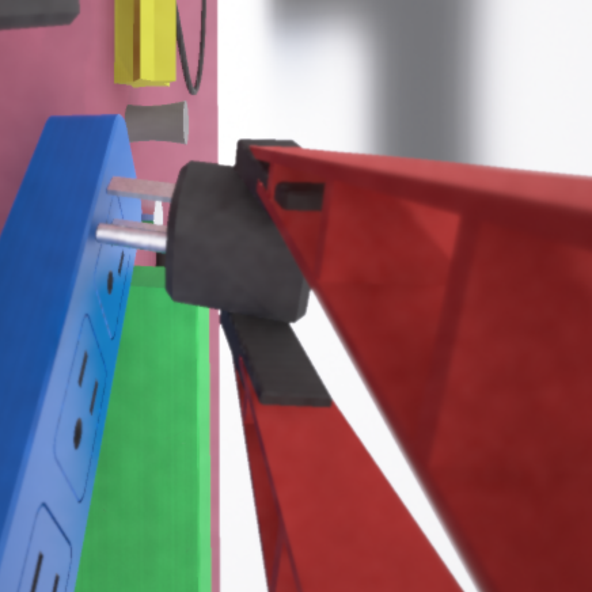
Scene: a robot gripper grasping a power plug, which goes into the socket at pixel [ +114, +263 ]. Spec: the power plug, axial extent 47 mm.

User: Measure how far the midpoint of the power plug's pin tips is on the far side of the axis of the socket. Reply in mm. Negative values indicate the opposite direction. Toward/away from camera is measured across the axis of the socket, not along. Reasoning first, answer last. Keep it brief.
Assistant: Tip at (103, 218), socket at (114, 263)
Gap along the axis ≈ 0.7 mm
Pushed straight in, it lands at (101, 218)
Its miss has a component of 14.6 px towards the camera
Scale that way ≈ 0.97 px/mm
Offset = 14.6 / 0.97 = 15.1 mm
=> -15.1
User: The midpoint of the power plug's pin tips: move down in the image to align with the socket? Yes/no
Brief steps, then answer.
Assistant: Tip at (103, 218), socket at (114, 263)
Gap along the axis ≈ 0.7 mm
Pushed straight in, it lands at (101, 218)
Its miss has a component of 44.9 px up in the image
Scale that way ≈ 4.01 px/mm
Offset = 44.9 / 4.01 = 11.2 mm
=> yes
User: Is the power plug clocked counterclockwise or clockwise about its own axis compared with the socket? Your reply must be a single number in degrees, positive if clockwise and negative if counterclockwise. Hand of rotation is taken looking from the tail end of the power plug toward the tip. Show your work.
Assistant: Across its tip, its midline runs from (103, 193) to (104, 241)
Matched to the socket, that would run from (101, 198) to (106, 236)
So it's rolled about 14° clockwise
=> 14
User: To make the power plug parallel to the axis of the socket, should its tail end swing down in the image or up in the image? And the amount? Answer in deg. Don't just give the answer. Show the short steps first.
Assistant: Tip at (103, 218)
30 mm back along its center line: (231, 236)
If it were straight, that would be at (231, 222)
The difference has a component of 14.1 px down in the image
At about 4.45 px/mm, that's 14.1 / 4.45 = 3.2 mm
Its tail end leans asin(3.2 / 30) = 6° that way, so its tip points up in the image
=> 6 deg up
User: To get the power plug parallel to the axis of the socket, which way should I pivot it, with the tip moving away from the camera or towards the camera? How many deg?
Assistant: 2 deg away
